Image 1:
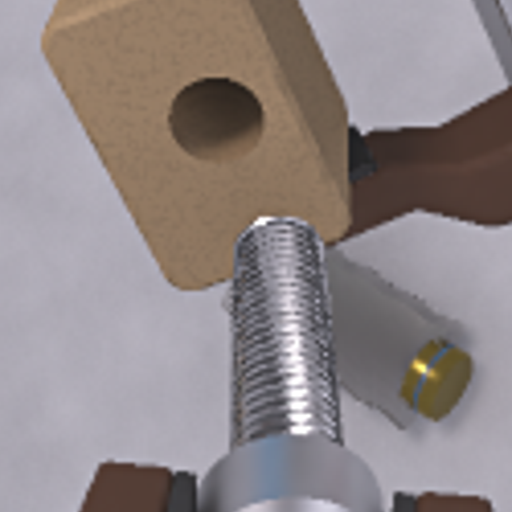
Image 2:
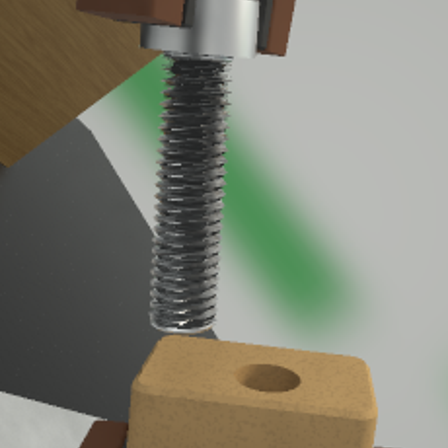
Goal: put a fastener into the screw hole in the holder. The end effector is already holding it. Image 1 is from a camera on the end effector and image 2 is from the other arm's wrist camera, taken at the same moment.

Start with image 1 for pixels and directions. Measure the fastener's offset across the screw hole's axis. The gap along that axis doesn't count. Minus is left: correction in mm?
-9.6 mm
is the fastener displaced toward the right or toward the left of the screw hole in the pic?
toward the right
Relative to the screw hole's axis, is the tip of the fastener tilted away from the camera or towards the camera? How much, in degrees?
0 degrees
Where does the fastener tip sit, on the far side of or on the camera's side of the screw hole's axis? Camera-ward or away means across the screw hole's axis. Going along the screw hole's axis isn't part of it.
Far side
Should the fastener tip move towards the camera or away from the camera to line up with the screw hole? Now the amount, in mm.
Towards, 13.0 mm
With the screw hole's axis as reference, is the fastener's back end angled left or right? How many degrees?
Right, 3 degrees
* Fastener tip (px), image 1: (279, 253)
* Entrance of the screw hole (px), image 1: (216, 120)
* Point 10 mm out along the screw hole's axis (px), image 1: (211, 157)
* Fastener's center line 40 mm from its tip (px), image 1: (286, 465)
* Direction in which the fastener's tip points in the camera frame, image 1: [-0.09, -0.42, 0.90]
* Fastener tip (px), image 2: (182, 322)
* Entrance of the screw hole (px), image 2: (267, 377)
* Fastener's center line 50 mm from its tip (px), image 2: (199, 31)
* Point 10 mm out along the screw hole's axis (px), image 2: (273, 325)
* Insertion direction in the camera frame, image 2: [-0.12, 0.98, 0.18]
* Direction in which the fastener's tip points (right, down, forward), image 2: [-0.09, 0.97, 0.22]
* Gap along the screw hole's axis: 9.4 mm
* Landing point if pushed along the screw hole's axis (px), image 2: (178, 371)
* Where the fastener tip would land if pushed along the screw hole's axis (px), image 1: (281, 215)
